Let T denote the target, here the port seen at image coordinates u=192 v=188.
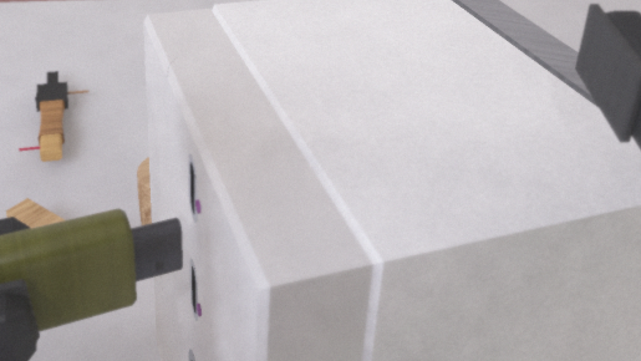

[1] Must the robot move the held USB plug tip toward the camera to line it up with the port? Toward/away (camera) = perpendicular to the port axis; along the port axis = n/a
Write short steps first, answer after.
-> Tip at (180, 243), port at (192, 188)
Gap along the axis ≈ 4.0 mm
Pushed straight in, it lands at (208, 237)
Its miss has a component of 8.2 px toward the camera
Scale that way ≈ 1.26 px/mm
Offset = 8.2 / 1.26 = 6.5 mm
Answer: No
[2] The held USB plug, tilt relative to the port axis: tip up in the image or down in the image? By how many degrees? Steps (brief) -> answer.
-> Tip at (180, 243)
10 mm back along its center line: (107, 262)
If it were straight, that would be at (106, 257)
The difference has a component of 4.4 px down in the image
At about 7.8 px/mm, that's 4.4 / 7.8 = 0.6 mm
Its tail end leans asin(0.6 / 10) = 3° that way, so its tip points up in the image
Answer: Up, 3°
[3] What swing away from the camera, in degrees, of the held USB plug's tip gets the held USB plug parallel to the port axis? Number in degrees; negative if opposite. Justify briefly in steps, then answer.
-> If it were straight, the held USB plug would be seen about 81° from end-on
It's seen about 78° from end-on
Its tail end leans 81 - 78 = 3° toward the camera, so its tip points away from the camera
Answer: -3
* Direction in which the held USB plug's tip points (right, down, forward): [0.91, -0.14, 0.39]
